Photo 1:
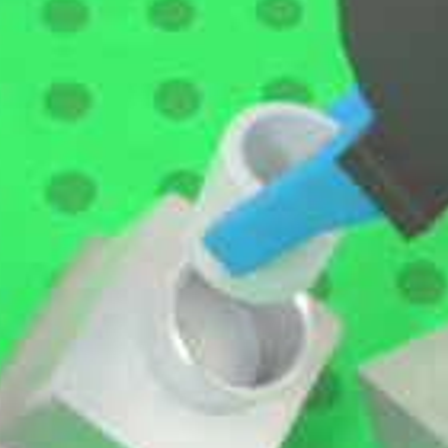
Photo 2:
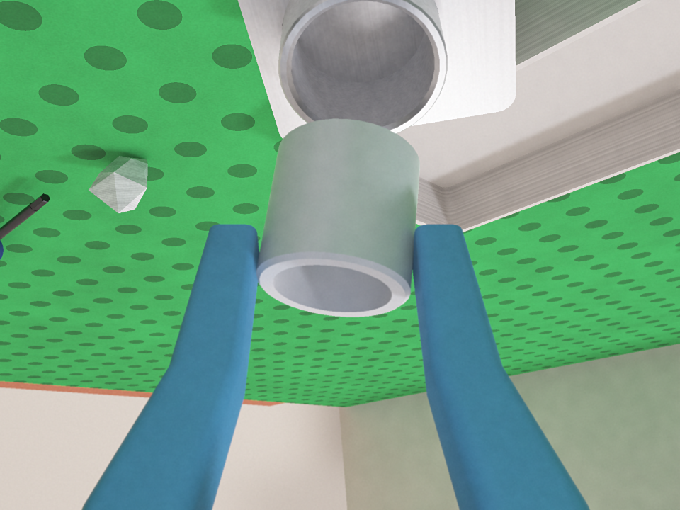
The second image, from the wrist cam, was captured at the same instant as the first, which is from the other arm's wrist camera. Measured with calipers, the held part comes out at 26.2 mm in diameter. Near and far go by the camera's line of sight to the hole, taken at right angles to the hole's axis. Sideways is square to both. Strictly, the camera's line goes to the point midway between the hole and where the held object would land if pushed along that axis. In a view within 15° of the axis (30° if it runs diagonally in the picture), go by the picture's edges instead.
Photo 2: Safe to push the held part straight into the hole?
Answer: No. Swing the held part's rear end 7.6° right and 18.5° towards the camera, pivoting on its leading end. Move the held part 3.3 mm right and 9.9 mm towards the camera. Then guide it straight in.
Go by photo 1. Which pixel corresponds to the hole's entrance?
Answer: (244, 317)
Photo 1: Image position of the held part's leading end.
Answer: (252, 247)
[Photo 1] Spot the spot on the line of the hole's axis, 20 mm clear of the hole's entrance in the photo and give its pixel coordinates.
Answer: (296, 285)
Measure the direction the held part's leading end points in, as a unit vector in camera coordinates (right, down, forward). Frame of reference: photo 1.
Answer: [-0.18, 0.50, 0.84]
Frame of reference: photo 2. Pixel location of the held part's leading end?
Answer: (348, 162)
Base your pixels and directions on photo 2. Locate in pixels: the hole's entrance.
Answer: (362, 72)
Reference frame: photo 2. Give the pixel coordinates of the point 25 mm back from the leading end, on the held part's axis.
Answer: (332, 287)
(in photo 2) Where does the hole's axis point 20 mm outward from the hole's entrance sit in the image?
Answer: (366, 136)
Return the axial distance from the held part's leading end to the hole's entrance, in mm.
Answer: 14.3 mm
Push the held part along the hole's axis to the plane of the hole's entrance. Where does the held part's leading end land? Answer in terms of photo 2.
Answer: (347, 117)
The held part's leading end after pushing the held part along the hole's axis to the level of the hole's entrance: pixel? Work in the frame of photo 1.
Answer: (217, 271)
